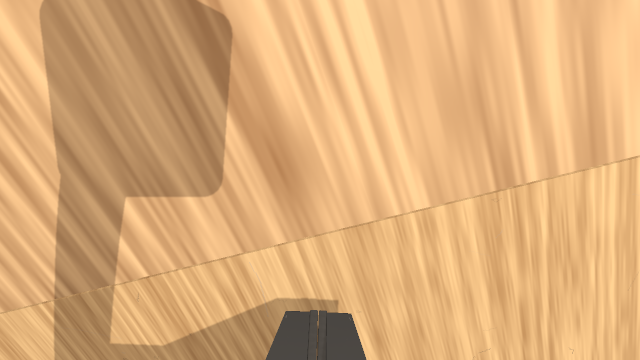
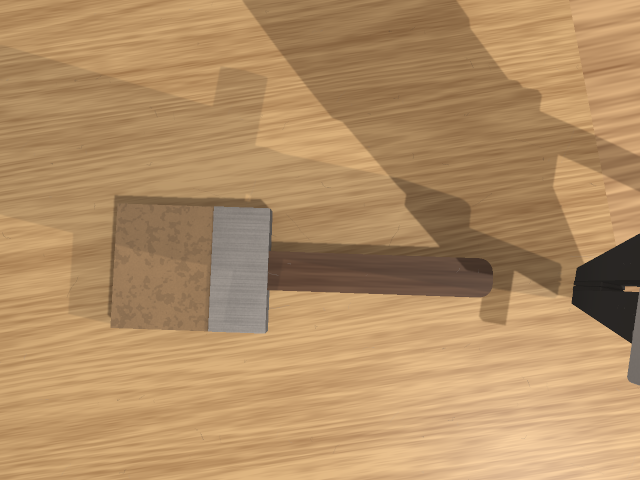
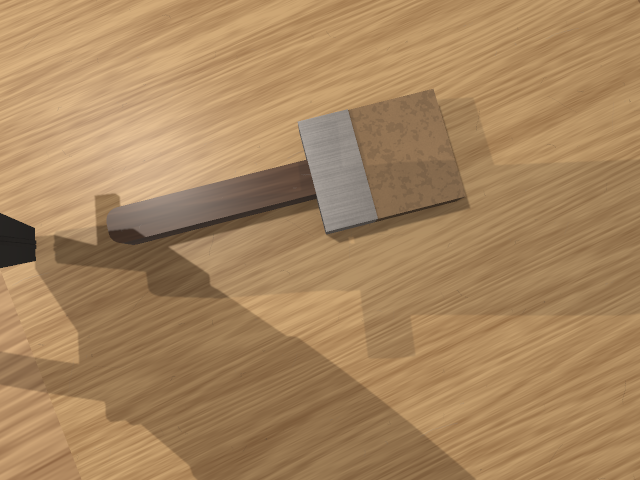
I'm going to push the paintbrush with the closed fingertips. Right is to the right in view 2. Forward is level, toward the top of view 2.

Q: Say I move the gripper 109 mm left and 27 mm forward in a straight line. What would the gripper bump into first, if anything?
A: The paintbrush
